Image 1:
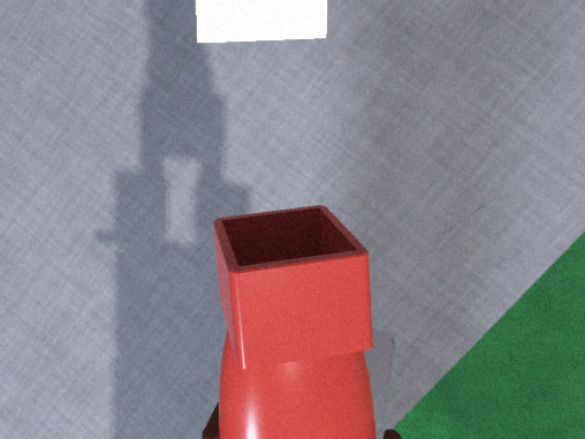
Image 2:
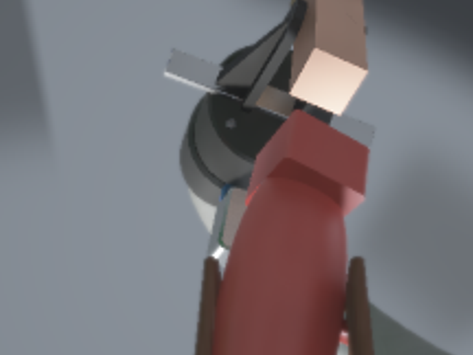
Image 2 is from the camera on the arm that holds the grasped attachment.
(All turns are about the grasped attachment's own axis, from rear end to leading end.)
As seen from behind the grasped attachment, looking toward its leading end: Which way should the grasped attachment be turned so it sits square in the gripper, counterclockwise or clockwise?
counterclockwise
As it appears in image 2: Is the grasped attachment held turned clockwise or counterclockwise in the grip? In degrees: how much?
29° clockwise
